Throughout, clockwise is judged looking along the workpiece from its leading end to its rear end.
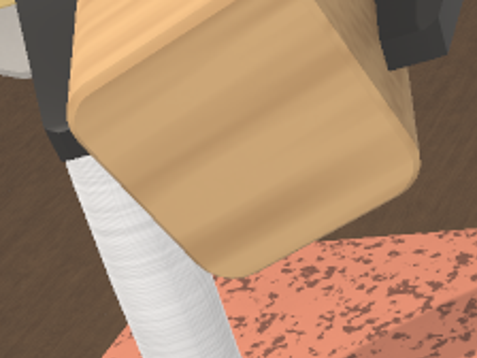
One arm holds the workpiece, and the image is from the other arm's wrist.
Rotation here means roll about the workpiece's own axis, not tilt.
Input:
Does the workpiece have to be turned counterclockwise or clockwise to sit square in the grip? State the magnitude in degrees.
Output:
16 degrees clockwise

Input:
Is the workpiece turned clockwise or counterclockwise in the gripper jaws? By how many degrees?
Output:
16 degrees counterclockwise

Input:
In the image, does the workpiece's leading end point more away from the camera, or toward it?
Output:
Toward
